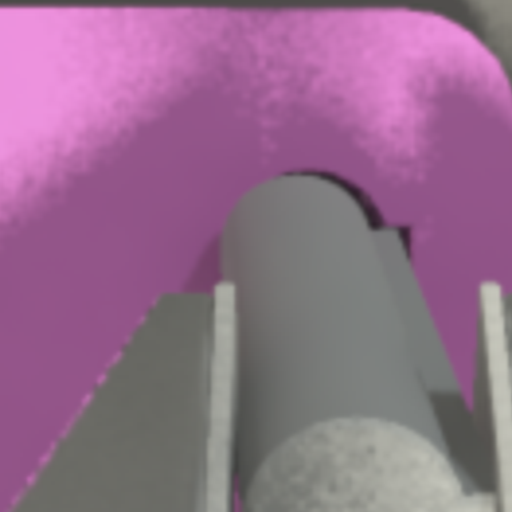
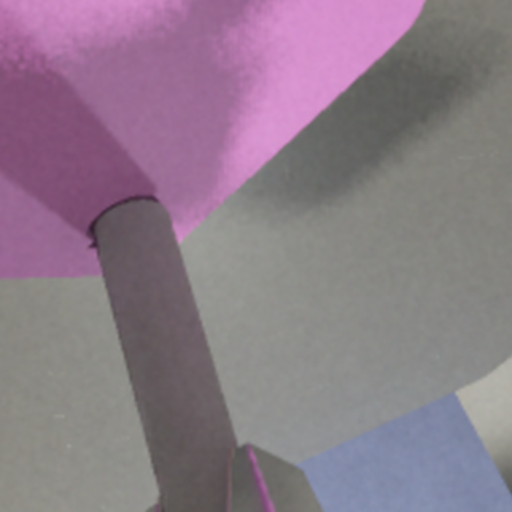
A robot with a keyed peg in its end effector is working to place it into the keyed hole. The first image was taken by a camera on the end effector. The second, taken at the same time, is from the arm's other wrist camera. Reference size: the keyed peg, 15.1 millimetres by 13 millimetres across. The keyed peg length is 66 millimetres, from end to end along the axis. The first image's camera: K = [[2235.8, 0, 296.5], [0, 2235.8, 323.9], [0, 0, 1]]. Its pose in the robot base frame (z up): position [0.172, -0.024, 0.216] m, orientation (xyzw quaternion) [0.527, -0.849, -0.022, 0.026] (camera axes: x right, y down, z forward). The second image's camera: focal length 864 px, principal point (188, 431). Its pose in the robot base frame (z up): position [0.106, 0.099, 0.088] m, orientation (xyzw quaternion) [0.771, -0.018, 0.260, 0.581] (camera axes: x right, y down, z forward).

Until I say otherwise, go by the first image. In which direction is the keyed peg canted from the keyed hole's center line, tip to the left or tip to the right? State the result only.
left
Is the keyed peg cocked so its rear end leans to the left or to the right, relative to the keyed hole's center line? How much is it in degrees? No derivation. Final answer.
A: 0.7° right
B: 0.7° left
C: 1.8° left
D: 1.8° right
D
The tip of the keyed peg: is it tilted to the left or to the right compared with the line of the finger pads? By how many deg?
left, 3.0°
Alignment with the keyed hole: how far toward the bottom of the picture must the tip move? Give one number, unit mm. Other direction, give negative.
+0.1
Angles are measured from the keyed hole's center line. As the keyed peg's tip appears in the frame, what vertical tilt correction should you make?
Tip tilted down
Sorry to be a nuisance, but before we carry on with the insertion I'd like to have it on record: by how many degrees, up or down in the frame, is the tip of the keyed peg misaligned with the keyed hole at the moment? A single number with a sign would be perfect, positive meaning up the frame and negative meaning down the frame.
+12.2°
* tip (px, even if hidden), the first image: (295, 247)
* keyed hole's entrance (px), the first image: (309, 248)
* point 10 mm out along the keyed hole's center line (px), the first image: (313, 252)
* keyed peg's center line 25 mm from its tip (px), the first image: (312, 328)
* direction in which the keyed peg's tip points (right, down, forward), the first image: [-0.05, -0.27, 0.96]
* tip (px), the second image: (132, 222)
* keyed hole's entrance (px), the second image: (123, 219)
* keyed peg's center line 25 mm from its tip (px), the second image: (168, 351)
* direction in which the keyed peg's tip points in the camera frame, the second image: [-0.25, -0.91, 0.32]
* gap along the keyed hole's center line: 1.4 mm
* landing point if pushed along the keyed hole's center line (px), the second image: (128, 214)
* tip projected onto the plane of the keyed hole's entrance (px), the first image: (295, 247)
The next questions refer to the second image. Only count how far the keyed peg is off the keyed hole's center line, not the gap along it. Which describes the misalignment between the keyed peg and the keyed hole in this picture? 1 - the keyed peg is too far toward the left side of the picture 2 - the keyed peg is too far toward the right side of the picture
2
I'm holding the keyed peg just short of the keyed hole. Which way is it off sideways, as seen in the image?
Right.
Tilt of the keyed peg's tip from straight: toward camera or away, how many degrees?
Away, 8.5°
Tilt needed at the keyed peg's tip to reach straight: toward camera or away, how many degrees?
Toward, 8.5°
